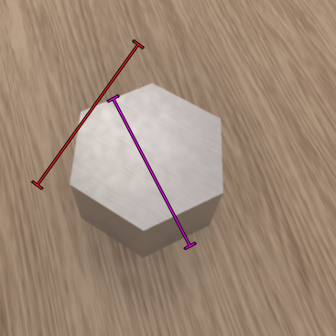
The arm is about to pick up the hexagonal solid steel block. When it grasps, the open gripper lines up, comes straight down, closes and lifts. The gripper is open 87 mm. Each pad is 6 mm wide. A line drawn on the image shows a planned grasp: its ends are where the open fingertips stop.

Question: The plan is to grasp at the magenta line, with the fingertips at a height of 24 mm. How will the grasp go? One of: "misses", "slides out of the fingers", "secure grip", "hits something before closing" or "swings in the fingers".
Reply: secure grip
